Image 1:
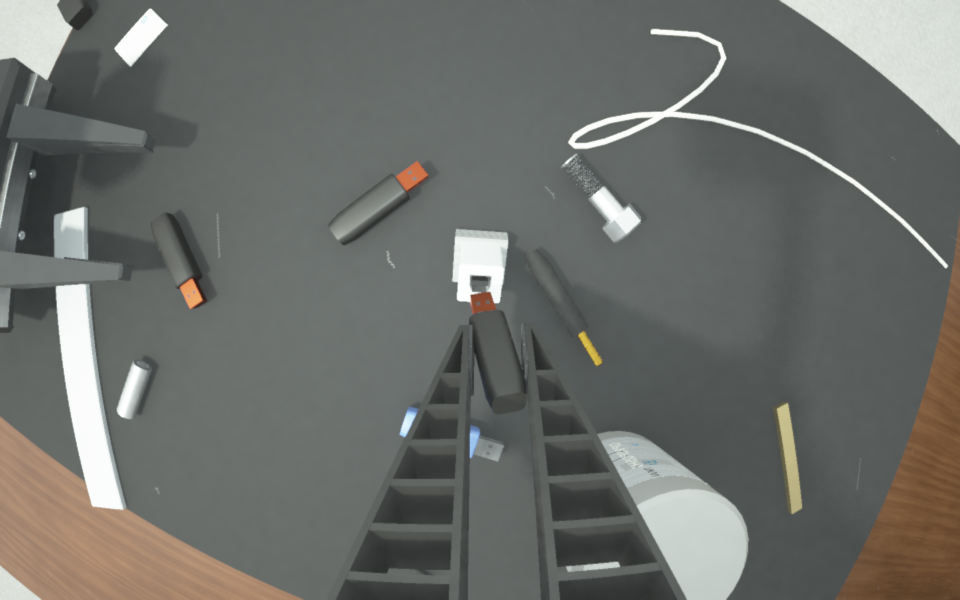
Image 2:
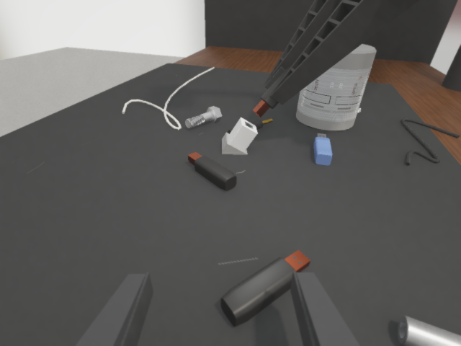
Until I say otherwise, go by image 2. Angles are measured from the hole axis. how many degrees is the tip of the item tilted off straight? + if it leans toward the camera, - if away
+15°
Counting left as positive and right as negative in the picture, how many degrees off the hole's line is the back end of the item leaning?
-8°
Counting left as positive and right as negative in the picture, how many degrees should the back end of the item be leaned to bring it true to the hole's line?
8°
